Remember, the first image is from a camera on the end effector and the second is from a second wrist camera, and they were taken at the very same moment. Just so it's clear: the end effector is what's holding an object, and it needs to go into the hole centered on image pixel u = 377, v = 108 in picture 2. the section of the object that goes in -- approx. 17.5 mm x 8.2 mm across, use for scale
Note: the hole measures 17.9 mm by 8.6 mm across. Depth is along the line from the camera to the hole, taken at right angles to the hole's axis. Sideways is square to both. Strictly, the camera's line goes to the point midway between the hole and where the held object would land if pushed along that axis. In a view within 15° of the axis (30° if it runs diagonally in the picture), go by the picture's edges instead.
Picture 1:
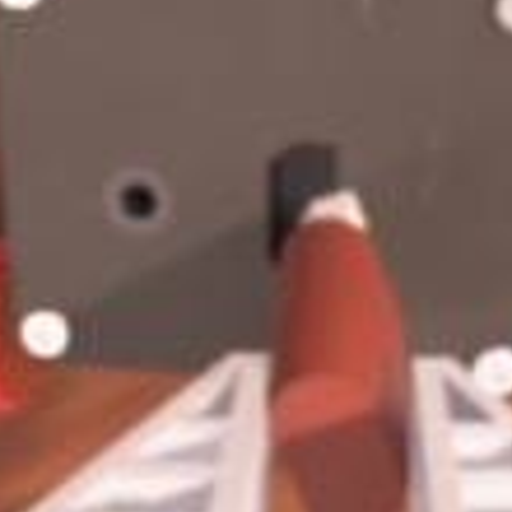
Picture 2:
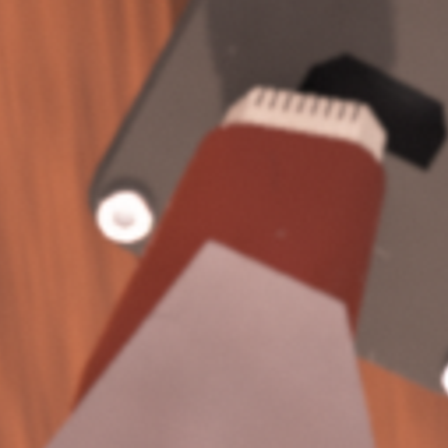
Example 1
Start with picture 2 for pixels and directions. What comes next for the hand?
Tilt the object's back end 3 degrees right and 8 degrees towards the camera, pivoting on its tip. Twist it 21 degrees clockwise, as seen from its back end. Move the object 7.2 mm right and 3.3 mm towards the camera. Then guide it straight in.
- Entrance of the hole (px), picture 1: x=302, y=213
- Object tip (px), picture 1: x=343, y=264
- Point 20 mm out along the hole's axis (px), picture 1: x=269, y=275
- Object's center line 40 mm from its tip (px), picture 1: x=340, y=419
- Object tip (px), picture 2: x=307, y=127
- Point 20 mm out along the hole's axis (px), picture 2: x=365, y=190
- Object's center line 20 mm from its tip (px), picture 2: x=268, y=236
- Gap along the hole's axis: 1.1 mm
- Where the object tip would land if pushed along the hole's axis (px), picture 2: x=308, y=123
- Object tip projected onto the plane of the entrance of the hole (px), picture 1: x=344, y=261
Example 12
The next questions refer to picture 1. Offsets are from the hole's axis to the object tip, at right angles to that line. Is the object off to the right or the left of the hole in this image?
The right
